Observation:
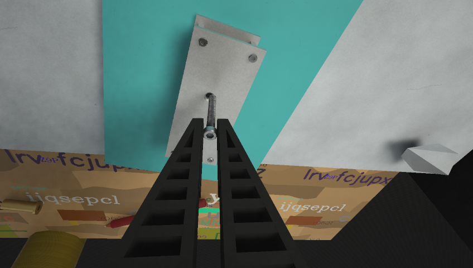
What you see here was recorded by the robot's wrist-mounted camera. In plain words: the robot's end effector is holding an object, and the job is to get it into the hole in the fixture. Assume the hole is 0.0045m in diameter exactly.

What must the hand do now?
Tilt the object's back end 2° right, pivoting on its tip. Move the object 1.8 mm left and 4.3 mm farther from the camera. Then slide it straight in.
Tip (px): (212, 97)
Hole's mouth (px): (209, 97)
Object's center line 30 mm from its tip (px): (210, 134)
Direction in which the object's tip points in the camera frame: [-0.04, -0.66, 0.75]
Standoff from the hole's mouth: 7.0 mm
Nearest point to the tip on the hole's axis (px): (209, 104)
